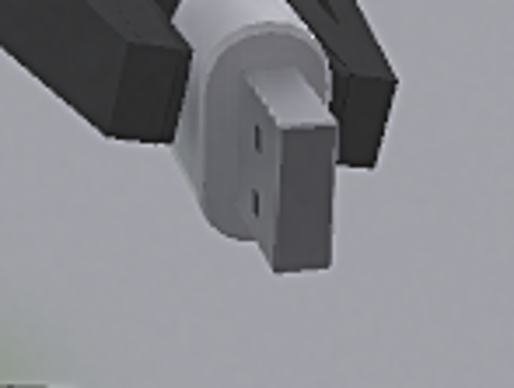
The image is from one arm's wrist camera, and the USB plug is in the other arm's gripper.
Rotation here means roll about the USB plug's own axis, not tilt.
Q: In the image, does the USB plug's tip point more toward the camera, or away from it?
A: toward
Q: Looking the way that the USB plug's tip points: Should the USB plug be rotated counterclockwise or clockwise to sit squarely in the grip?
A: counterclockwise
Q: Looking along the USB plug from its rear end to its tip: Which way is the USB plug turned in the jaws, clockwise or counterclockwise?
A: clockwise
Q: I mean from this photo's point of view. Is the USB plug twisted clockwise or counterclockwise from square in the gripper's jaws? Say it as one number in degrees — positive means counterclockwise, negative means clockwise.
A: 13
